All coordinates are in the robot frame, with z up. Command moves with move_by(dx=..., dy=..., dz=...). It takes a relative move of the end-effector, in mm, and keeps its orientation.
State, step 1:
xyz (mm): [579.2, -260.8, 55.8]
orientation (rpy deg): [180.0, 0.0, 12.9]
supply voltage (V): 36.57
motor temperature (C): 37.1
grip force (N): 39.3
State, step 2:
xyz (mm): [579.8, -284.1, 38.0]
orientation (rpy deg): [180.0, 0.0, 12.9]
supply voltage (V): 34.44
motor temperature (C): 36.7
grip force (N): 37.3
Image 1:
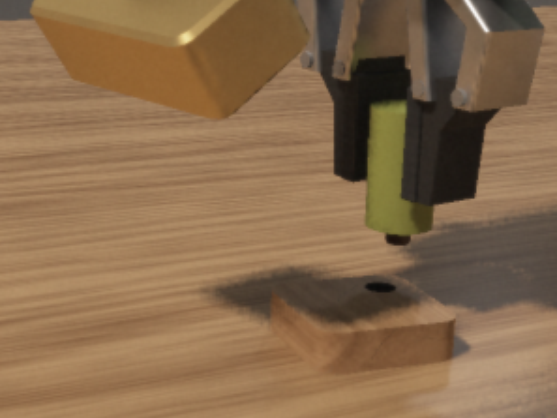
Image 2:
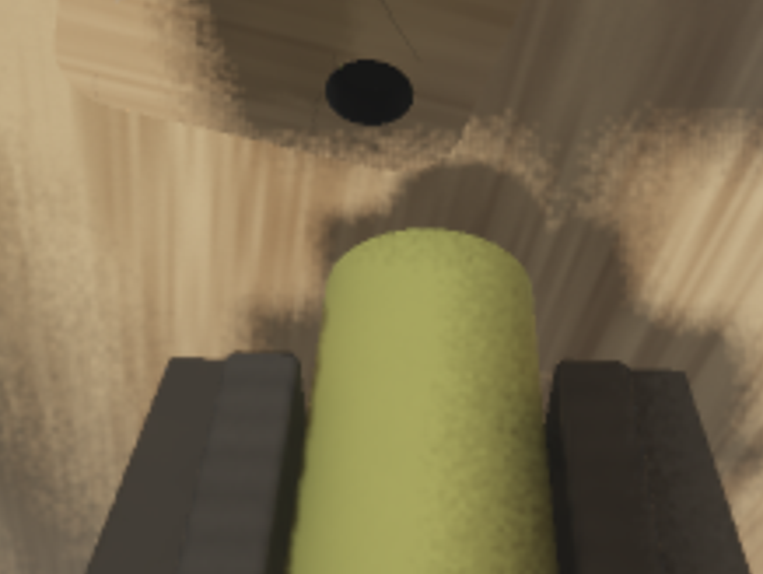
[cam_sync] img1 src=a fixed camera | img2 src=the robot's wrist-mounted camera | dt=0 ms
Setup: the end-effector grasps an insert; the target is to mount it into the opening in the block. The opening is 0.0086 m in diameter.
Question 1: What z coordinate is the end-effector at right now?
38.0 mm
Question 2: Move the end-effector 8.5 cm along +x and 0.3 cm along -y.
move_by(dx=85.0, dy=-3.0, dz=0.0)
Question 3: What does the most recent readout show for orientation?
[180.0, 0.0, 12.9]
